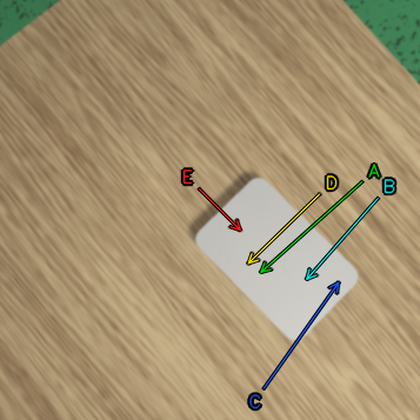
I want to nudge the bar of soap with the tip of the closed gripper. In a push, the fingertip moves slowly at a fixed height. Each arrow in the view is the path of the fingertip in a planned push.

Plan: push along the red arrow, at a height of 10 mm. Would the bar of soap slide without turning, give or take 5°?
Yes.
